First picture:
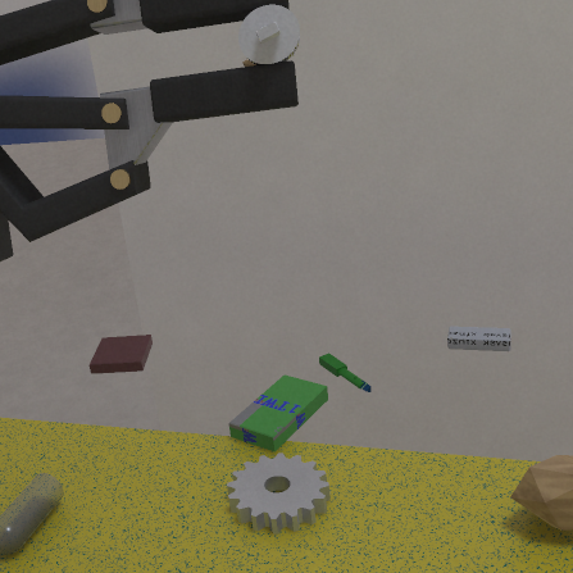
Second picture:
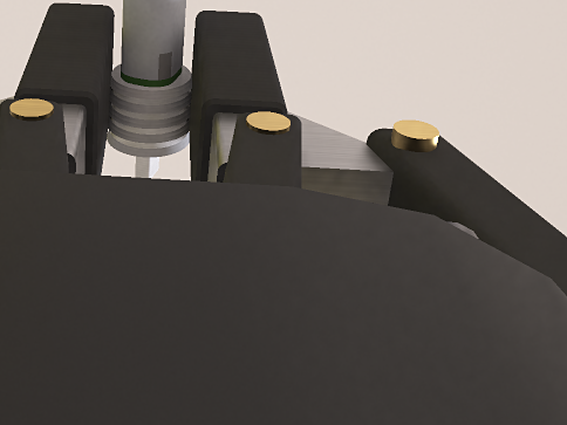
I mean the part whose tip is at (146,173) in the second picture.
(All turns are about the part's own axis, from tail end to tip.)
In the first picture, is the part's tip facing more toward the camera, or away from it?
Toward

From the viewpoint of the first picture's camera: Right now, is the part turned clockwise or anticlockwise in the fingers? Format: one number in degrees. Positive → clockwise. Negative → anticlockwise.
-19
